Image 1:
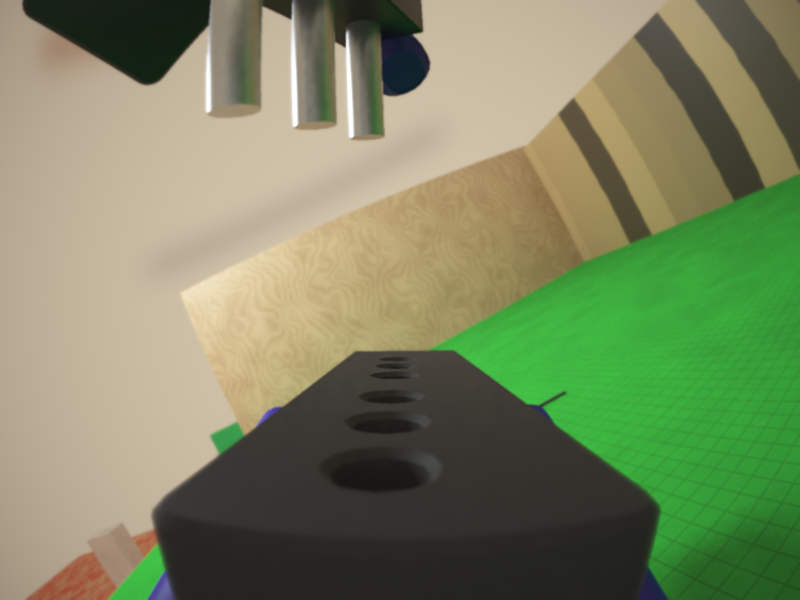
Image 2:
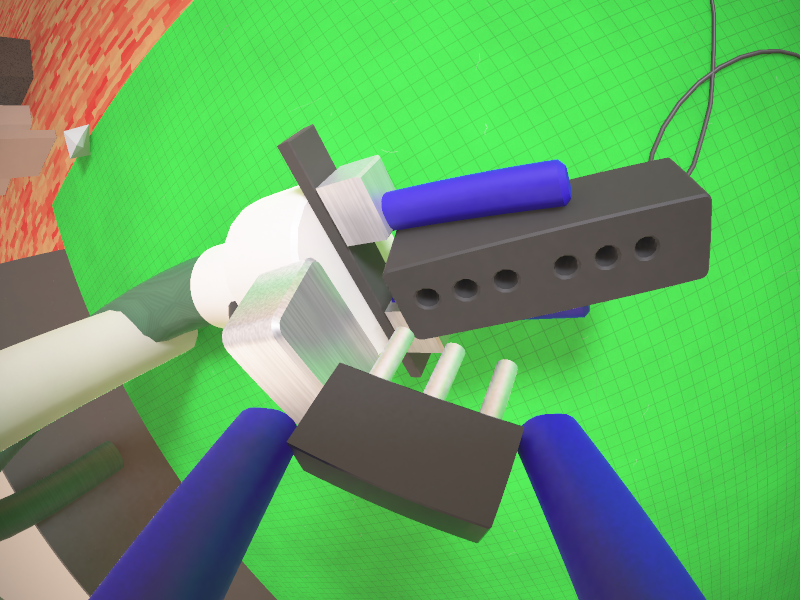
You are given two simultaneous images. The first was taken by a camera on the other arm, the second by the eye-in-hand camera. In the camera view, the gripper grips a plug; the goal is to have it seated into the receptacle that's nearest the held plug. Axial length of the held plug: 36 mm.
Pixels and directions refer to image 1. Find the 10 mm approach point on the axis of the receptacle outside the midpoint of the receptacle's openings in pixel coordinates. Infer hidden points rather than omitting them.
[386, 319]
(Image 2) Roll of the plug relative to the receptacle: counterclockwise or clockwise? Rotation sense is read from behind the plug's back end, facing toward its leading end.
clockwise
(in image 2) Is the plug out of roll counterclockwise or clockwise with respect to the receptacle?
clockwise
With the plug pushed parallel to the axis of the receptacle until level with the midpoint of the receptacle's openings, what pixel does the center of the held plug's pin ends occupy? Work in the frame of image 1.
[312, 418]
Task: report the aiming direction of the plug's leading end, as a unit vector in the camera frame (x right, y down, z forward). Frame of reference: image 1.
[0.04, 0.97, 0.25]
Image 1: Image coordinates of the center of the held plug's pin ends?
[315, 126]
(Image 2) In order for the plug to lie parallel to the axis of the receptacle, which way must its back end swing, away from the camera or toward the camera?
toward
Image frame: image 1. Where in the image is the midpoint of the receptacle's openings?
[387, 421]
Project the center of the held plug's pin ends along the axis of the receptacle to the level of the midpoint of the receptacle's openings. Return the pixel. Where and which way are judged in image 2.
[460, 268]
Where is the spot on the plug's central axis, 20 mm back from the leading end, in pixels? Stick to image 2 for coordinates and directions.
[420, 425]
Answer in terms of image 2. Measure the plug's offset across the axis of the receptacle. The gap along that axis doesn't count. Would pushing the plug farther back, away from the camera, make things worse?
No
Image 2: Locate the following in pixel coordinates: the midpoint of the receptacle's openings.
[466, 290]
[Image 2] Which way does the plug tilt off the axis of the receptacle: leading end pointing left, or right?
right
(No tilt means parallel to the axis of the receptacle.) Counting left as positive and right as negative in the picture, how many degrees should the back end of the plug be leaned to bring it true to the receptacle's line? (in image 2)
-16°
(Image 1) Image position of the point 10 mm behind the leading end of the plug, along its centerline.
[313, 42]
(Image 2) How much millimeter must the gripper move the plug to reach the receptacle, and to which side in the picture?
1.9 mm to the right
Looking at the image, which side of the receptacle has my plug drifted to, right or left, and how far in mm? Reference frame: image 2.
Left, 1.9 mm
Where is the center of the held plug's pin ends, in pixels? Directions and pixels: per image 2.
[455, 350]
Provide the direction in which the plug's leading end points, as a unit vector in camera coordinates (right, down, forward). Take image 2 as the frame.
[0.41, -0.65, 0.64]
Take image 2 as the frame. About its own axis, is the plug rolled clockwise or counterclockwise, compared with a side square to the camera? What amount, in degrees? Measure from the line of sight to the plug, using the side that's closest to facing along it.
10° counterclockwise
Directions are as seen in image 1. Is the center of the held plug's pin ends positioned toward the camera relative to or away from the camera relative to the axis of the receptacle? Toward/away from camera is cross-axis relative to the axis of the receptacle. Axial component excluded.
away
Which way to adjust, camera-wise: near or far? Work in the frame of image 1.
Near.
